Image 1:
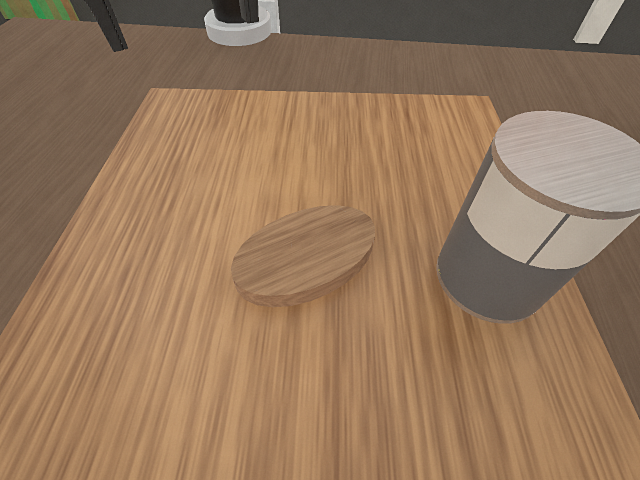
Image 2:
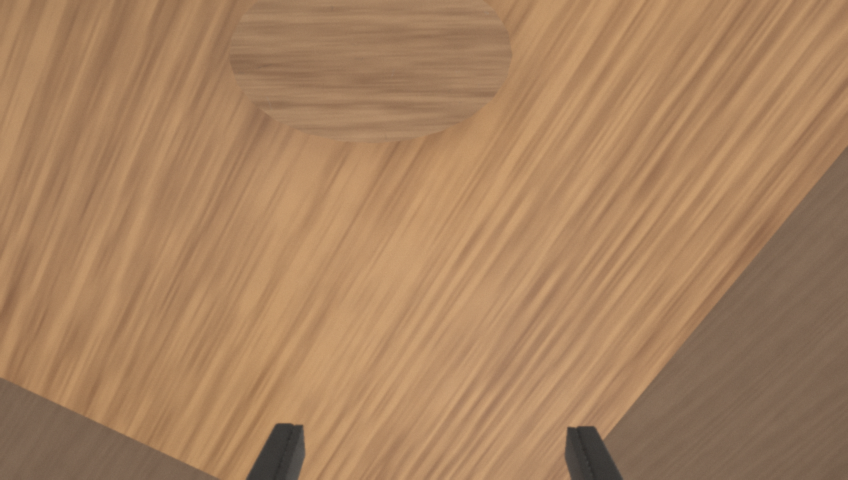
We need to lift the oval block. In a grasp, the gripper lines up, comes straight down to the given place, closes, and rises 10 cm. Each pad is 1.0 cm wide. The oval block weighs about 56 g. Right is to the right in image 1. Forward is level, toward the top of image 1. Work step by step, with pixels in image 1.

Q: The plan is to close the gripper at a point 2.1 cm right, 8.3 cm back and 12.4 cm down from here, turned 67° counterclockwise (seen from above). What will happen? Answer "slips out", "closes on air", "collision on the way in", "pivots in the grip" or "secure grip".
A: Open fingertips: [243, 234] and [240, 316]
Their height above the table: 0.6 cm
Way in: clear.
The fingers overlap it by 1.0 cm from their tips.
They meet a corner or a slope.
That's too steep for friction to hold.
Answer: slips out
